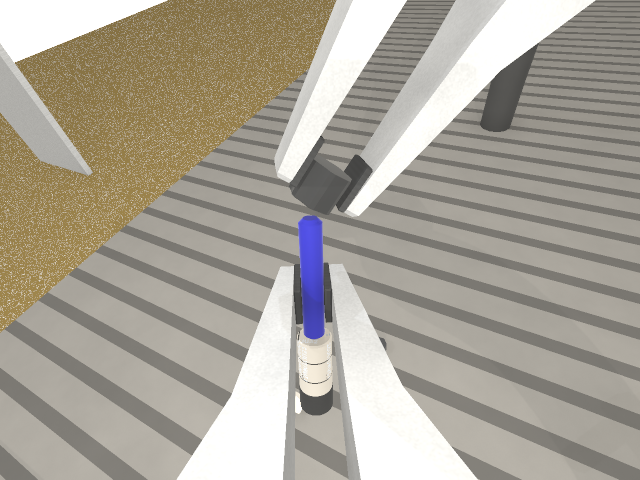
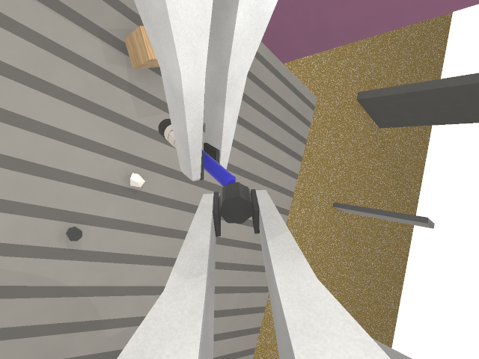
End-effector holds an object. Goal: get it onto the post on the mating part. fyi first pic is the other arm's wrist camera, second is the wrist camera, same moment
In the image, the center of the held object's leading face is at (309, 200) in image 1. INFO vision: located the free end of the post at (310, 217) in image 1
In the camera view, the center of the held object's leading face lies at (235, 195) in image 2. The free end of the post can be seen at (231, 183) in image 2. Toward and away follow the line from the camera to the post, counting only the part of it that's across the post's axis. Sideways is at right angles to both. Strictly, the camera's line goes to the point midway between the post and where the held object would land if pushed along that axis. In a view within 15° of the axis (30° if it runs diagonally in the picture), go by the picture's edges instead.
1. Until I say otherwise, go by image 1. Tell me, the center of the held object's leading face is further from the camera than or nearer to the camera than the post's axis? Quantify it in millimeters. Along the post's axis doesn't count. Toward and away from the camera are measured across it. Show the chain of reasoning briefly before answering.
Image 1: leading end at (309, 200), post at (310, 217)
Image 2: leading end at (235, 195), post at (231, 183)
Let g be the gap along the axis, d the offset away from image 1's camera, and s the offset to the right in image 1
s ≈ 0.1 mm
In image 1 it looks 5.9 mm out along the axis: 0.94 g + 0.34 d = 5.9
In image 2 it looks 3.3 mm across the axis (down is positive): 0.71 d + 0.7 s = 3.3
Solving: g = 4.6 mm, d = 4.5 mm
Final answer: 4.5 mm further

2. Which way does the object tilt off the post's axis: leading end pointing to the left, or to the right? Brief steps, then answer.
Leading end at (309, 200)
10 mm back along its center line: (325, 175)
If it were straight, that would be at (308, 171)
The difference has a component of 16.8 px to the right
At about 3.04 px/mm, that's 16.8 / 3.04 = 5.5 mm
Its tail end leans asin(5.5 / 10) = 33° that way, so its leading end points to the left
Final answer: left

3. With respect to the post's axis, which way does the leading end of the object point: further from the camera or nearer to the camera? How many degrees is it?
2 deg further

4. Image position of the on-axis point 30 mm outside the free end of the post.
(306, 122)

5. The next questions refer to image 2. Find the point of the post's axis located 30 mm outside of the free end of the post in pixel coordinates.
(268, 216)

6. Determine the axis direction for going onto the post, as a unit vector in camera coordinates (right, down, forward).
[-0.59, -0.49, 0.64]

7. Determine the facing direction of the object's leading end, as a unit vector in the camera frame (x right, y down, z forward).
[-0.05, -0.50, 0.86]

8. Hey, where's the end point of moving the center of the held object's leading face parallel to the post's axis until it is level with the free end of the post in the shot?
(230, 190)

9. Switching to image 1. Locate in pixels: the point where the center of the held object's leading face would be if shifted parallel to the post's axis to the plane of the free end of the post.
(310, 213)

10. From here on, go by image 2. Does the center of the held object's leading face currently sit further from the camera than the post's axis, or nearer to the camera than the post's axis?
further

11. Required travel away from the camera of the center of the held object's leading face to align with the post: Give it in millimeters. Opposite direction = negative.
-3.2

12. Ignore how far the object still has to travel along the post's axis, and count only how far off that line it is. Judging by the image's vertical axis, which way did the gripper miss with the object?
Down

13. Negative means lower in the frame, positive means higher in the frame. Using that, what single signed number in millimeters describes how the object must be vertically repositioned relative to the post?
+3.2 mm
